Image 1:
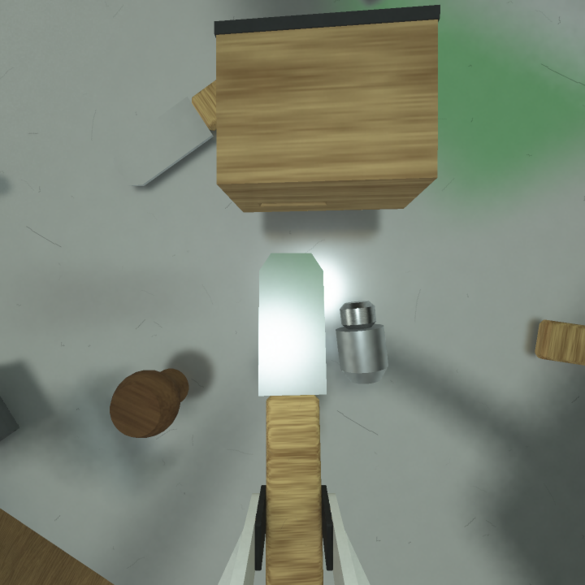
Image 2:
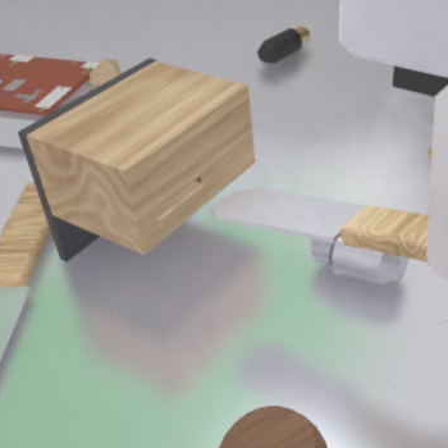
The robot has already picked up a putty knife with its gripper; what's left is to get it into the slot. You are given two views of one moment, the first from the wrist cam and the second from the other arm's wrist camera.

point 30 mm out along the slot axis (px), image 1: [292, 269]
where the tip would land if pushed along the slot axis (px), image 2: [178, 183]
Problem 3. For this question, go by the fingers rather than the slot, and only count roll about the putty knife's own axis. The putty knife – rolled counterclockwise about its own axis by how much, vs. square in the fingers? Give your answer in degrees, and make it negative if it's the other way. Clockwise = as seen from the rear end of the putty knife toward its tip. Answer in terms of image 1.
-3.8
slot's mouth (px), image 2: [181, 197]
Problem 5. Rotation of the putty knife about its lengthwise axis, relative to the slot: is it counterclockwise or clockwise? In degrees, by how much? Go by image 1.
8.2° clockwise
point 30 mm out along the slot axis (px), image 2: [237, 218]
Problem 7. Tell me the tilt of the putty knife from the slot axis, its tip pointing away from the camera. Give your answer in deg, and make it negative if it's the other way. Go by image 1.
9.3
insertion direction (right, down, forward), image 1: [0.00, -1.00, -0.01]
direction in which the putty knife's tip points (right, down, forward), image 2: [-0.84, -0.16, 0.51]
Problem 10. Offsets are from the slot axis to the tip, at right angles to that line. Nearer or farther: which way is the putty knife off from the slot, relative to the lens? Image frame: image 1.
Nearer
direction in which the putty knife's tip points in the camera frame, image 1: [-0.01, -0.99, 0.15]
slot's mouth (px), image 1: [292, 204]
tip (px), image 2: [223, 199]
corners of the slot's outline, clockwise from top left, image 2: [157, 212], [202, 176], [203, 183], [158, 219]
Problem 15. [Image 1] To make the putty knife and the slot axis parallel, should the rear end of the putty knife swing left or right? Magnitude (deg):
0.4° left
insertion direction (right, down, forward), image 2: [-0.85, -0.30, 0.43]
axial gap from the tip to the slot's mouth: 0.0235 m
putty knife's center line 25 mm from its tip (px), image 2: [273, 209]
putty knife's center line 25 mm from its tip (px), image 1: [291, 310]
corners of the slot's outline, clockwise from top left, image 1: [260, 203], [325, 202], [324, 204], [261, 206]
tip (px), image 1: [291, 253]
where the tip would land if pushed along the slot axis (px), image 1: [291, 199]
